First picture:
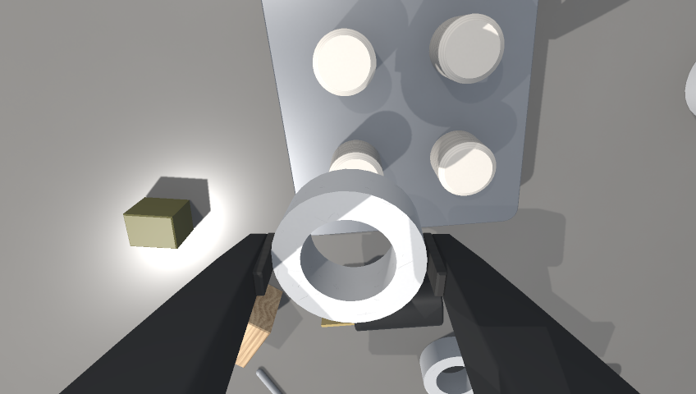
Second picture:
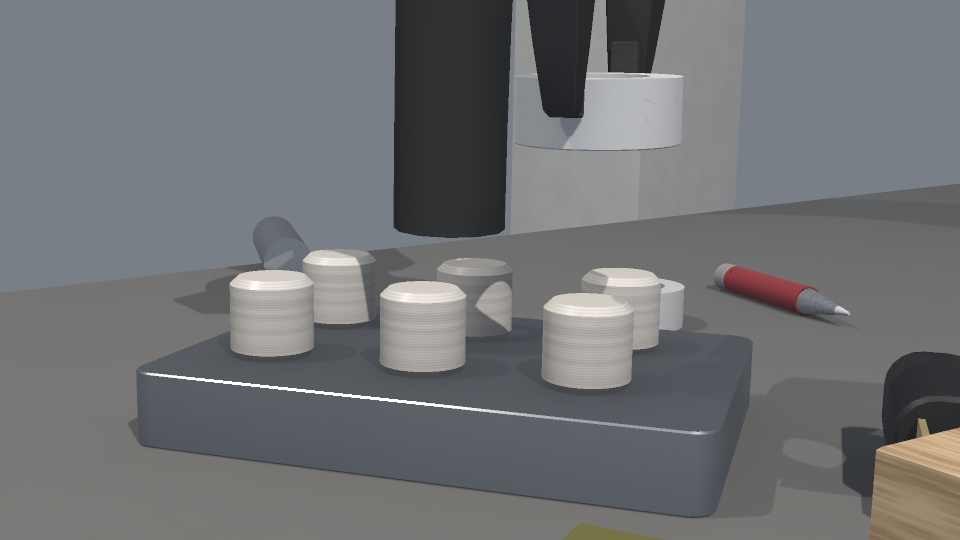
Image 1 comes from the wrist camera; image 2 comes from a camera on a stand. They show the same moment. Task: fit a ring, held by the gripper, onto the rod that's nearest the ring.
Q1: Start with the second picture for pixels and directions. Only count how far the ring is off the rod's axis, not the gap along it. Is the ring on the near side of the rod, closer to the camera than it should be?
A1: Yes
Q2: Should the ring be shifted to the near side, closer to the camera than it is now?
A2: No
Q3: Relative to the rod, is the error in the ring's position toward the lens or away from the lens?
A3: Toward the lens
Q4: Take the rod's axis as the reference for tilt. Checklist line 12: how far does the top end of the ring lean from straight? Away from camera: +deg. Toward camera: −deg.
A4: -3°
